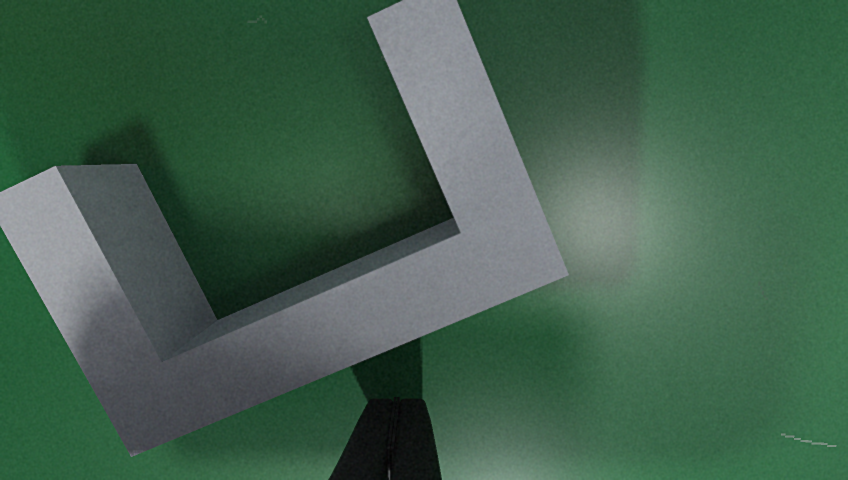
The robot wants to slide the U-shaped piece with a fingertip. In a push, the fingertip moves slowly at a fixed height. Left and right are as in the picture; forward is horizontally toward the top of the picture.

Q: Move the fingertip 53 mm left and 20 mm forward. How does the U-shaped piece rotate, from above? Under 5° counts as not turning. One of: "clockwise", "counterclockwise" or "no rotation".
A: clockwise
